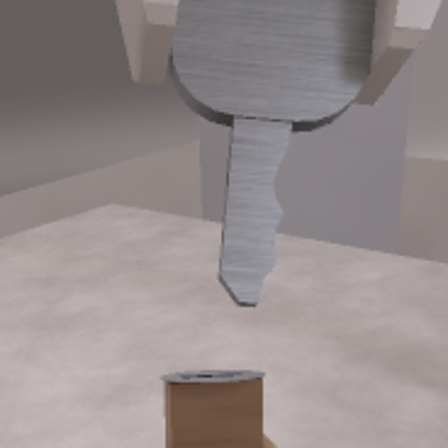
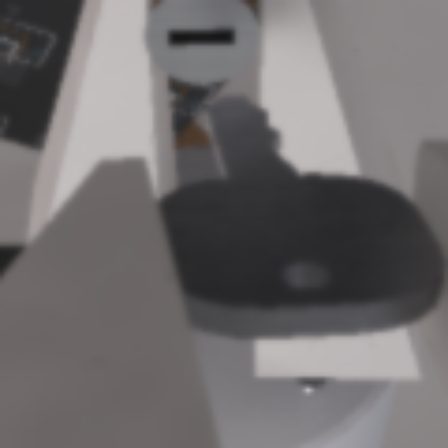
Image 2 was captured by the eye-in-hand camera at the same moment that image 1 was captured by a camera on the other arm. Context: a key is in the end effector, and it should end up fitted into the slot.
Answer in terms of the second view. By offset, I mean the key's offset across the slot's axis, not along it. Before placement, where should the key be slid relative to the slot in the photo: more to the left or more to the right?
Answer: It should be slid more to the left.
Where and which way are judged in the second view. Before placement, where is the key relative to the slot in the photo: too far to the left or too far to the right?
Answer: It's too far to the right.
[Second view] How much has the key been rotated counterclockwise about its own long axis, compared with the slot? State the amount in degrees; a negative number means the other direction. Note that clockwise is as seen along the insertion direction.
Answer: -1
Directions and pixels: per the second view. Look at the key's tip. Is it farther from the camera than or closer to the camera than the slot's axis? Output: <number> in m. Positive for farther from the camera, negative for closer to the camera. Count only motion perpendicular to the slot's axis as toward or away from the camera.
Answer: 0.0028
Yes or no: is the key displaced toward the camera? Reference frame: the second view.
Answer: No
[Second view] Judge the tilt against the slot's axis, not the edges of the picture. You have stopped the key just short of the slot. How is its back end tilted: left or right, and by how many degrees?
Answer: Right, 8°
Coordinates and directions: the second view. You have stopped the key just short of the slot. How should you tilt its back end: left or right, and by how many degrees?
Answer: Left, 8°
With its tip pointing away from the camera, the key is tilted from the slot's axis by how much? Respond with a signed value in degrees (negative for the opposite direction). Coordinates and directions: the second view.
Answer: 16
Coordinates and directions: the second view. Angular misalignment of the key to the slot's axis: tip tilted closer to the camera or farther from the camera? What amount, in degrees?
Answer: 16° farther
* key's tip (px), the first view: (247, 304)
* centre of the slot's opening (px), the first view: (212, 376)
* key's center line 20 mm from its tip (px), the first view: (261, 140)
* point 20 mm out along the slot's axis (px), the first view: (209, 208)
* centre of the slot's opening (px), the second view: (201, 37)
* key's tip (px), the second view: (234, 102)
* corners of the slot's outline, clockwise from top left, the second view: (167, 29), (235, 28), (235, 44), (168, 45)
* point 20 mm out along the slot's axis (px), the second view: (196, 147)
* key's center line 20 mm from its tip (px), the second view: (263, 179)
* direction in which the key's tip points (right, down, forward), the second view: [-0.03, -0.46, 0.89]
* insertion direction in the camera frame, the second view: [0.09, -0.68, 0.73]
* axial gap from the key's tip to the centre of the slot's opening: 0.0086 m
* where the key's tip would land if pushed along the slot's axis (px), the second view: (235, 57)
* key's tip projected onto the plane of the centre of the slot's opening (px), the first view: (247, 376)
